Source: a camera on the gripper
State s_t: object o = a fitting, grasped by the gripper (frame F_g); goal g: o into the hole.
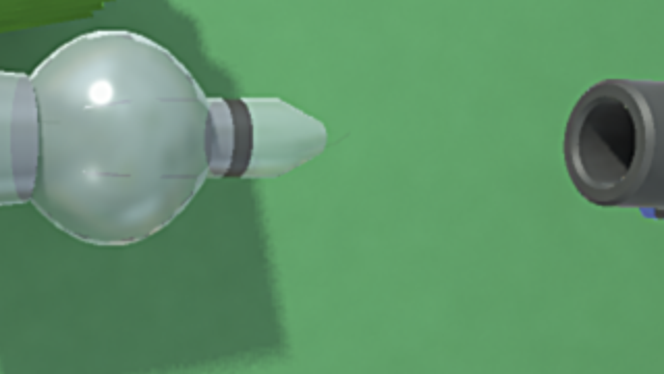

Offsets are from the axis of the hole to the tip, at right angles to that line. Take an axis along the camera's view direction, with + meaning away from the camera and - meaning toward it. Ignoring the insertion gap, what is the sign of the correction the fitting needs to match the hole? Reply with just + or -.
-
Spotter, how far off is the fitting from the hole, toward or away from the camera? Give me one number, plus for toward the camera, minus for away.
-5.6 mm
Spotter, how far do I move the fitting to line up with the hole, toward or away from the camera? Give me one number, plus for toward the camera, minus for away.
+5.6 mm
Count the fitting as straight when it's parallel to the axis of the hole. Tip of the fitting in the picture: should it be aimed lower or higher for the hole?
lower
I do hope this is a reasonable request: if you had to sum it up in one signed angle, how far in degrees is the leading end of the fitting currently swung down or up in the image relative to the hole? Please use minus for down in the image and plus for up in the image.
+2°
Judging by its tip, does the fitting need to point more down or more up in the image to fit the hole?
down
